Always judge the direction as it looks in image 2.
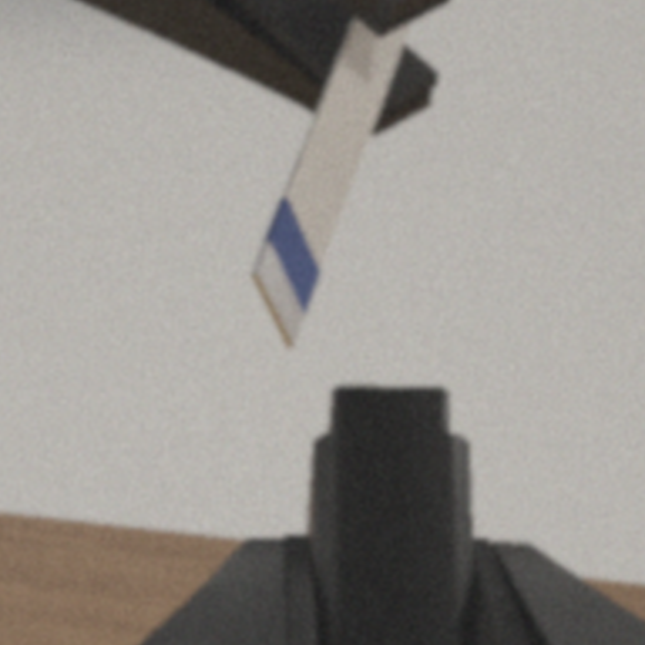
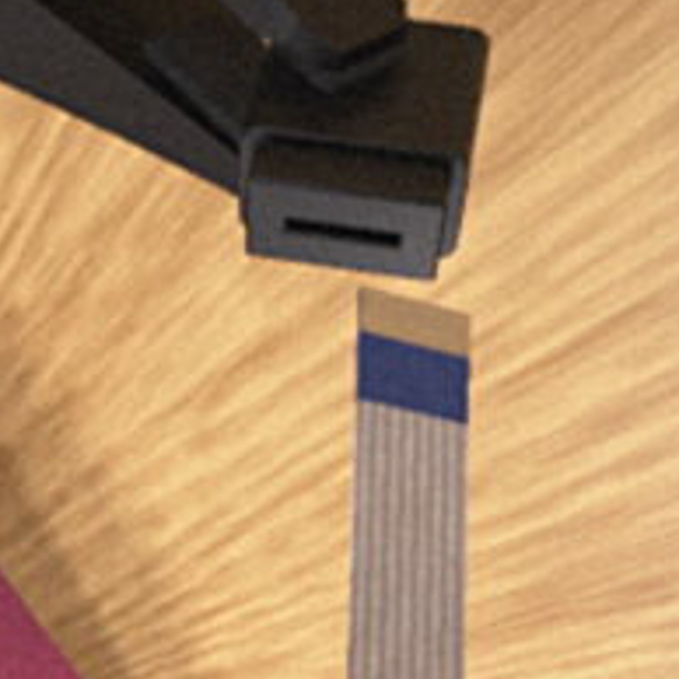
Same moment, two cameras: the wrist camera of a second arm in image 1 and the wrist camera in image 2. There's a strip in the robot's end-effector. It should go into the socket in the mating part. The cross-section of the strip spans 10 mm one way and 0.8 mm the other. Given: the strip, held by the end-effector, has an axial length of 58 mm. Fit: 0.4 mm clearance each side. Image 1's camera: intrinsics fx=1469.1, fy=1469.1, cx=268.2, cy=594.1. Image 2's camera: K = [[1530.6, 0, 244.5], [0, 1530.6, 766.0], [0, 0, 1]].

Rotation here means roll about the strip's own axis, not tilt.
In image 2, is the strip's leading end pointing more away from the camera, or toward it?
Away

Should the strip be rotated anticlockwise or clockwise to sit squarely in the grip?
Anticlockwise

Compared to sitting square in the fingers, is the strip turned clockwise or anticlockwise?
Clockwise
